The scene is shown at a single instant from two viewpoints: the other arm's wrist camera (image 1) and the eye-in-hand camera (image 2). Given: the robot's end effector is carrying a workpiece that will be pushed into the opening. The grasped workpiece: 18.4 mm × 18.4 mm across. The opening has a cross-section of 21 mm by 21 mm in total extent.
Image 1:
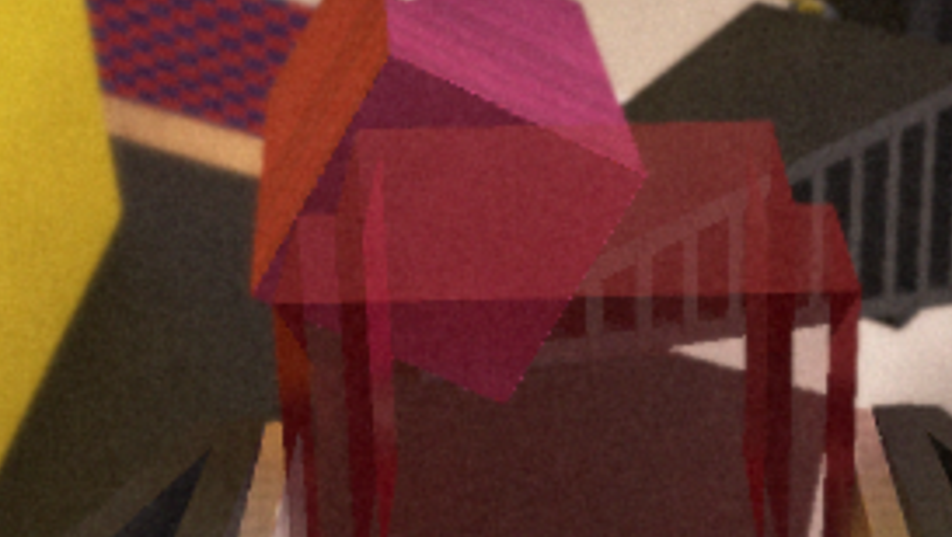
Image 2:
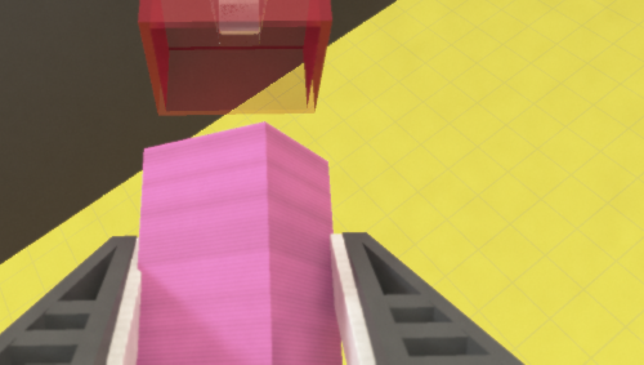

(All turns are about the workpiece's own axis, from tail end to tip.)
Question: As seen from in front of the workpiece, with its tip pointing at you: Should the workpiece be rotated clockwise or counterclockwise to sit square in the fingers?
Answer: Counterclockwise

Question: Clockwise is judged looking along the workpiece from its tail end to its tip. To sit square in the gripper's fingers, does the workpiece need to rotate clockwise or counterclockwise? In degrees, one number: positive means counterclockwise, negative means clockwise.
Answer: -31.0

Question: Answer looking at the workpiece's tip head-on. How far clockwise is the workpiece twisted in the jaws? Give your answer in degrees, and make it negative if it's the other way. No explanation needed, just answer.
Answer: 31.0

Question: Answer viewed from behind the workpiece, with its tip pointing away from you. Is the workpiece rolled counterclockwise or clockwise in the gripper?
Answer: Counterclockwise

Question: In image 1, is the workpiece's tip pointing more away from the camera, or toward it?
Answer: Toward
